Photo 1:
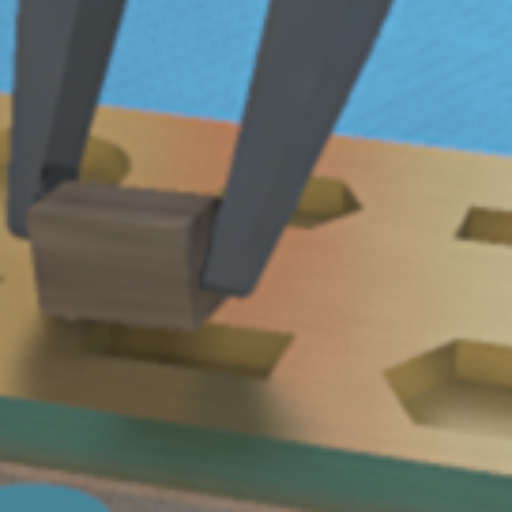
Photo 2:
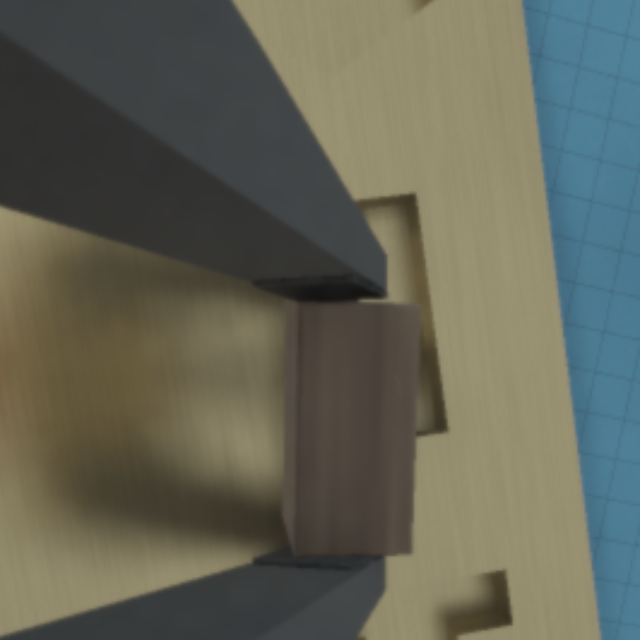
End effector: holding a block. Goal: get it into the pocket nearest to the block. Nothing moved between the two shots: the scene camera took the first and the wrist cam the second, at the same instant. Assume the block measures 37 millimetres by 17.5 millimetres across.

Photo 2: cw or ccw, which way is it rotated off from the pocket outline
cw
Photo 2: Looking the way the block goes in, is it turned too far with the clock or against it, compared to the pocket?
With it
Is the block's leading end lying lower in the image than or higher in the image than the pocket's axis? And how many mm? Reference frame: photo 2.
15.0 mm lower
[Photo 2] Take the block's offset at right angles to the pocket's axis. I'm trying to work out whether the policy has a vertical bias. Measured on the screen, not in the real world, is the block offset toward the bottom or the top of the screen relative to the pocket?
Bottom
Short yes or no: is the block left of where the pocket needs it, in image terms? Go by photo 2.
Yes
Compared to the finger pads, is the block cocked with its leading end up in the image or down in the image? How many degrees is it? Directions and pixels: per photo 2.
9 degrees up
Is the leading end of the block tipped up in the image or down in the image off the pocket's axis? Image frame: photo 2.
up
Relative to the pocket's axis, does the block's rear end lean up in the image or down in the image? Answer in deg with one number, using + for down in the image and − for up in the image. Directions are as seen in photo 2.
6
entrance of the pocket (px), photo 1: (185, 342)
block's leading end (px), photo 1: (135, 307)
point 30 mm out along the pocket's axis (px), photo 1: (186, 208)
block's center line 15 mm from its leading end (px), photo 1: (127, 242)
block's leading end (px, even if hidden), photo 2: (335, 409)
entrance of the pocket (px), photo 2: (369, 322)
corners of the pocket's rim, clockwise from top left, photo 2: (286, 208), (416, 192), (448, 432), (323, 452)
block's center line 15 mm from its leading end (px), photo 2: (348, 423)
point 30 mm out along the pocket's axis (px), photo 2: (404, 309)
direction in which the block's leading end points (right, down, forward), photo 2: [-0.16, -0.17, 0.97]
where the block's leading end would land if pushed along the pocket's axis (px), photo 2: (333, 409)
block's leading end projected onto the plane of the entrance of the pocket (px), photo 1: (135, 317)
